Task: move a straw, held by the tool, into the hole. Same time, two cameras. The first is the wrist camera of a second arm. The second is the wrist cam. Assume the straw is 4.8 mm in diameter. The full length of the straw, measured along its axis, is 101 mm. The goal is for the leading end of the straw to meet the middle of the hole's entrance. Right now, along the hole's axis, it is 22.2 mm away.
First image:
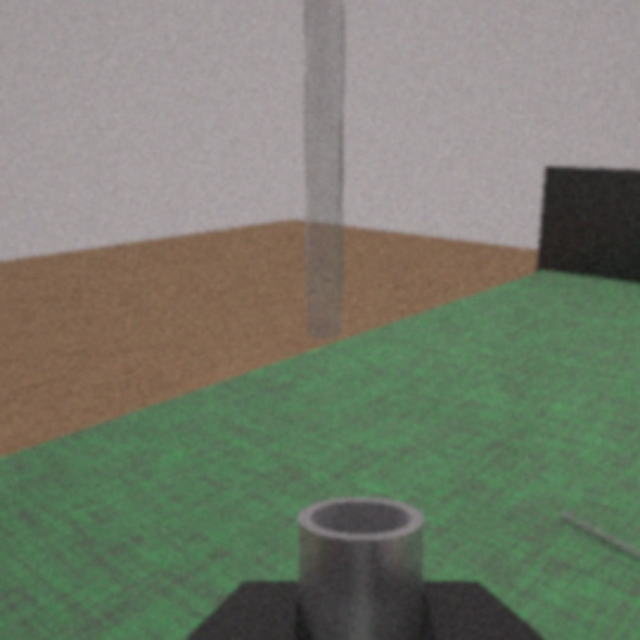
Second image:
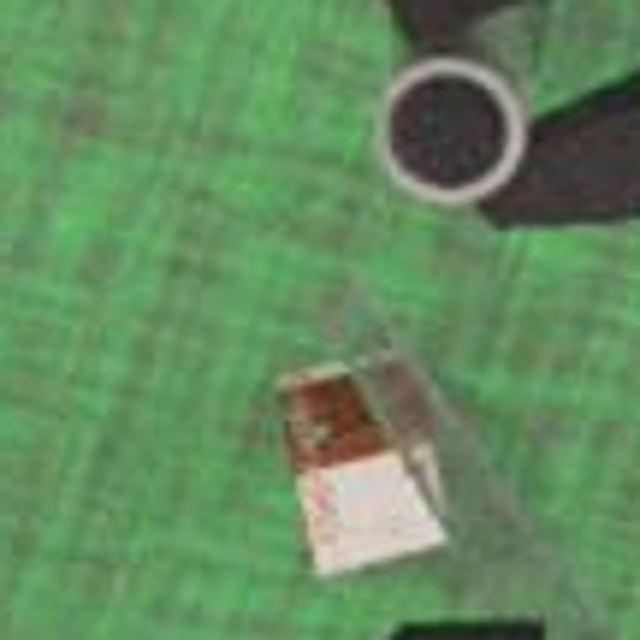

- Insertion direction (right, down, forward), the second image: [-0.01, -0.25, 0.97]
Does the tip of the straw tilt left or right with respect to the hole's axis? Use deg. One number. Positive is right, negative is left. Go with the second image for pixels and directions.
-14.9
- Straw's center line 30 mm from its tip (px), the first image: (324, 104)
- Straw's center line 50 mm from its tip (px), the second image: (475, 511)
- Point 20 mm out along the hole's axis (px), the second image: (433, 202)
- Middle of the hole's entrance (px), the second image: (448, 131)
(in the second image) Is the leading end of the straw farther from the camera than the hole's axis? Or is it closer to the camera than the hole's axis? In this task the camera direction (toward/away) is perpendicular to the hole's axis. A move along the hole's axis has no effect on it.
Farther
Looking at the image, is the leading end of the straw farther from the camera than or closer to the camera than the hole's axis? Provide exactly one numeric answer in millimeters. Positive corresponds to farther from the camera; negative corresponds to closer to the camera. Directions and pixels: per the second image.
10
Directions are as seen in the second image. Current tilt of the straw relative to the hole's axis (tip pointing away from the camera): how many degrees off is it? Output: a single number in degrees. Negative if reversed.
12.1
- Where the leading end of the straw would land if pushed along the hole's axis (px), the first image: (324, 490)
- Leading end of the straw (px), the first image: (324, 332)
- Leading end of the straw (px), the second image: (338, 297)
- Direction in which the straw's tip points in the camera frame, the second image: [-0.31, -0.11, 0.95]
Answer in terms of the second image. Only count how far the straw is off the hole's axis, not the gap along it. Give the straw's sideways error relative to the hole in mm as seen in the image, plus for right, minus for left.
-6 mm
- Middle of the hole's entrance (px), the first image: (360, 516)
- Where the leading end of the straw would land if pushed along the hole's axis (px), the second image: (366, 208)
